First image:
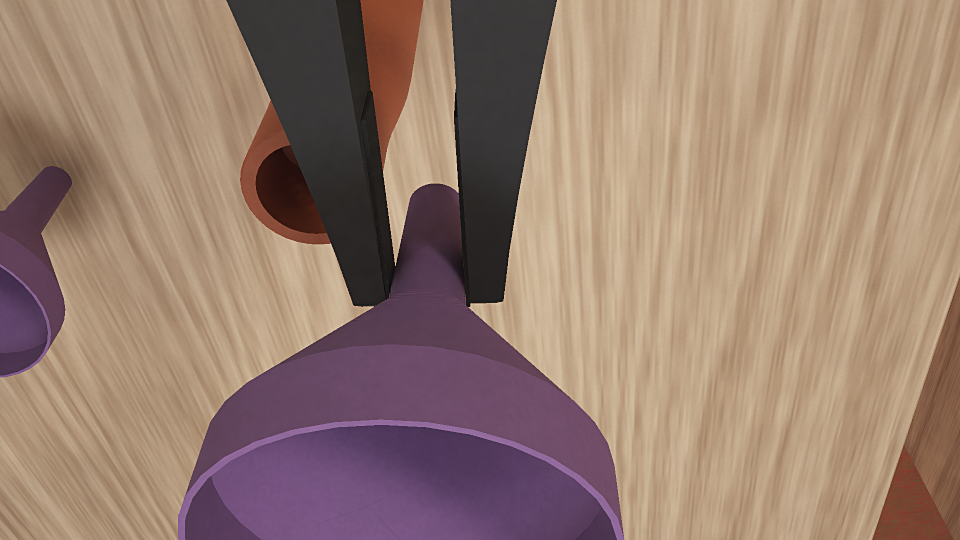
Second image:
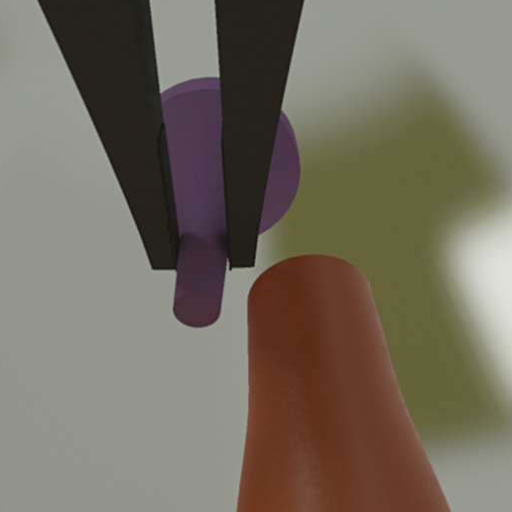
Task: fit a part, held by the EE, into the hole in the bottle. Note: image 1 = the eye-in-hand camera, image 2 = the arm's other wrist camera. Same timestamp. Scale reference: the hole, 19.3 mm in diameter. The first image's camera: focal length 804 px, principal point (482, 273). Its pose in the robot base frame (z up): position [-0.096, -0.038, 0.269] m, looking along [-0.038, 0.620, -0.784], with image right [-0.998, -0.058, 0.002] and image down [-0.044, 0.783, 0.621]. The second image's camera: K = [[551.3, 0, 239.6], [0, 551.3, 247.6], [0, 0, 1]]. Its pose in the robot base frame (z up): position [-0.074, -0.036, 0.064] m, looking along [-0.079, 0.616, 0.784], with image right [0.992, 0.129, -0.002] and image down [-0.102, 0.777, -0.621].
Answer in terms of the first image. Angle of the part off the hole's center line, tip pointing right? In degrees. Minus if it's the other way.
0
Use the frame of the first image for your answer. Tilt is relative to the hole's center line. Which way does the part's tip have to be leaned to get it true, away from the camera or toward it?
Away
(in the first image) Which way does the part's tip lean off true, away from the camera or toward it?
Toward
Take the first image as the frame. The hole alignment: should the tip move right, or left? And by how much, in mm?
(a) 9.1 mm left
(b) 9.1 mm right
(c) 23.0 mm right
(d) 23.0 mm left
d
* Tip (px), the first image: (436, 206)
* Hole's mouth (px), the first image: (309, 190)
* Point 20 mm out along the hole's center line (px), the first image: (288, 257)
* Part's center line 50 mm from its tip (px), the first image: (415, 425)
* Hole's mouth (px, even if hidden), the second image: (308, 301)
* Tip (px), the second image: (196, 310)
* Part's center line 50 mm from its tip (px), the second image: (211, 190)
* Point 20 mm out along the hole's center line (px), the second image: (300, 240)
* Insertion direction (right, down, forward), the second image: [0.00, 0.62, -0.78]
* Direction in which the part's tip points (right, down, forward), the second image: [-0.02, 0.58, -0.81]
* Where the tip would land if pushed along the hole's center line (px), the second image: (196, 315)
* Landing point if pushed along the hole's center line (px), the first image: (436, 201)
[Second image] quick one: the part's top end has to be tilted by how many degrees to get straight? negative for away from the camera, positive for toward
+3°
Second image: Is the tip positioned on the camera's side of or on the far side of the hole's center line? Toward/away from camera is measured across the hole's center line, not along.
Far side
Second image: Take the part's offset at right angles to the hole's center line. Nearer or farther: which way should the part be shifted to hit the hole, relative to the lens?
Nearer
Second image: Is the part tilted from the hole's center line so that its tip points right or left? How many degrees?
Left, 1°
